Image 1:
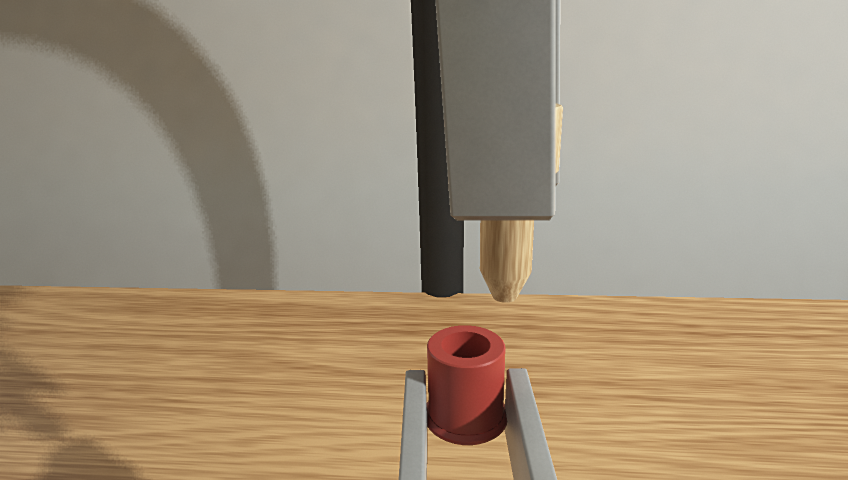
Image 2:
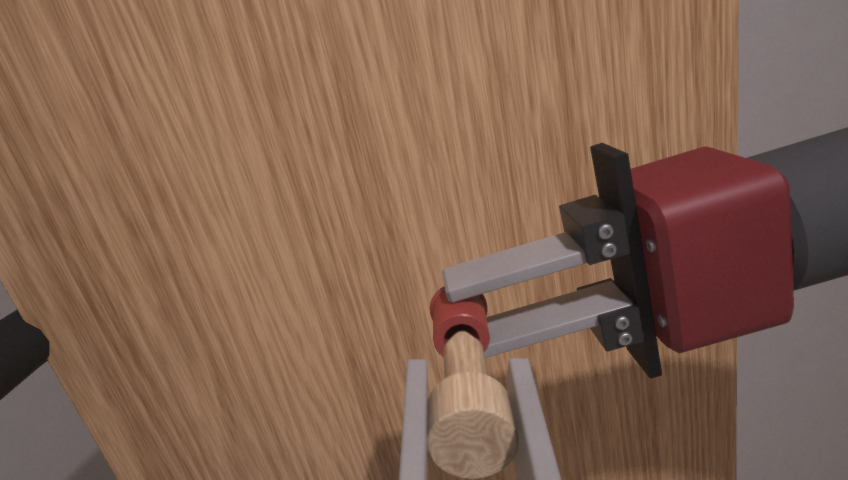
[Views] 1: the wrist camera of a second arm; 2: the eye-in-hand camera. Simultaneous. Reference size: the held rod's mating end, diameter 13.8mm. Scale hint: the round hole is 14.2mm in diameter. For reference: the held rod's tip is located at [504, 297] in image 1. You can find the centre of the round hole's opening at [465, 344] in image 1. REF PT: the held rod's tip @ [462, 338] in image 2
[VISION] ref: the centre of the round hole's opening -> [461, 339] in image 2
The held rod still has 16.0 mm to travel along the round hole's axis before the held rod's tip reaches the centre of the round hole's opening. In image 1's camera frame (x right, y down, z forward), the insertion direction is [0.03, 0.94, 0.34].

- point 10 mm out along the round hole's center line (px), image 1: [465, 313]
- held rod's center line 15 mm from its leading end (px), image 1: [506, 246]
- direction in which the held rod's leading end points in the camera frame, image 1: [0.03, 0.94, 0.34]
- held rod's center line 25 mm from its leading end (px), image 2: [466, 383]
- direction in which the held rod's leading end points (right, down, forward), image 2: [0.02, -0.37, 0.93]
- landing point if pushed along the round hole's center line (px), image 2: [459, 316]
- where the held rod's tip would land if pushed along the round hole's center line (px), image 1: [503, 347]
